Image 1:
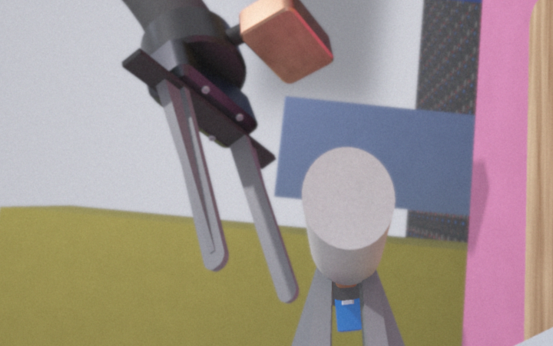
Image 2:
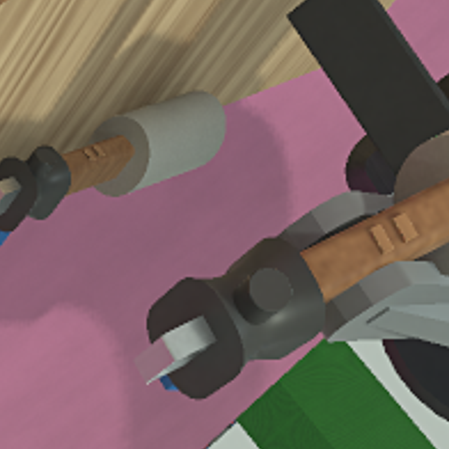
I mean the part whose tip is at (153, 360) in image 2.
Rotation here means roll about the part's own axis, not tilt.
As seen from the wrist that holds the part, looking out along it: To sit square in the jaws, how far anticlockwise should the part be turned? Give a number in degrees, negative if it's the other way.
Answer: -5
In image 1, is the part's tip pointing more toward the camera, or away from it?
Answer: away
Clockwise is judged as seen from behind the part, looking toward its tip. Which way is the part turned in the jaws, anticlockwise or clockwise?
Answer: anticlockwise
